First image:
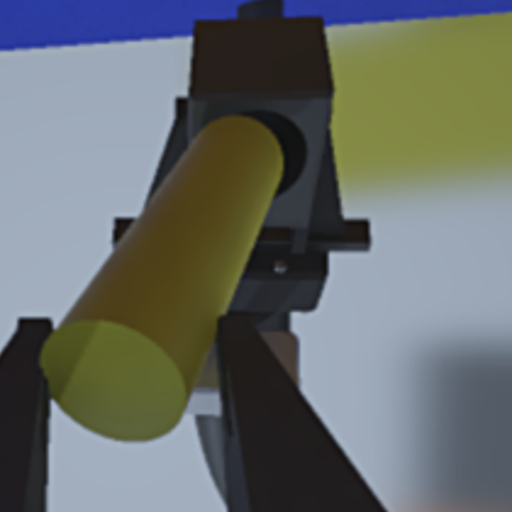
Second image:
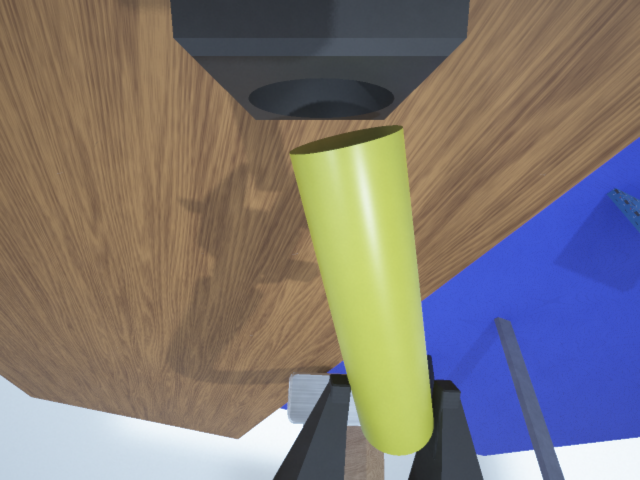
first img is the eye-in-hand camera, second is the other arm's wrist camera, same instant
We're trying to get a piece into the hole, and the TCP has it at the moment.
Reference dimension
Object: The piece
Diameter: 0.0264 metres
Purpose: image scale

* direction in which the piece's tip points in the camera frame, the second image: [-0.22, -0.89, -0.40]
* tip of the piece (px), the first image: x=234, y=165
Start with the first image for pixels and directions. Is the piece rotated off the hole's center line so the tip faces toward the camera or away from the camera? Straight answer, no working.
away
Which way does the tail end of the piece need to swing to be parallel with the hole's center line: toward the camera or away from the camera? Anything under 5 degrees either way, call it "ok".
away
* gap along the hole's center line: 7 mm
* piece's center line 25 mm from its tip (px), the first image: x=213, y=202
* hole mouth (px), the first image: x=252, y=160
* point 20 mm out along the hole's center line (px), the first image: x=253, y=204
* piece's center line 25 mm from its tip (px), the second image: x=362, y=235
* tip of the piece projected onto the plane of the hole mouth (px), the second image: x=344, y=106
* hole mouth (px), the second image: x=321, y=102
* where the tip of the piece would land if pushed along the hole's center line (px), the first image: x=234, y=150
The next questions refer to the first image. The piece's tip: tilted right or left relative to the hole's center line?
right
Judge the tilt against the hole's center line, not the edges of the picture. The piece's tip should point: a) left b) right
a
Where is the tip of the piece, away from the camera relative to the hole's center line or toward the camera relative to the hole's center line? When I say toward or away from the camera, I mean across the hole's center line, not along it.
toward
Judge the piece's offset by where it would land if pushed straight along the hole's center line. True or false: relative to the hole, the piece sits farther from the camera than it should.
False
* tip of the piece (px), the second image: x=344, y=139
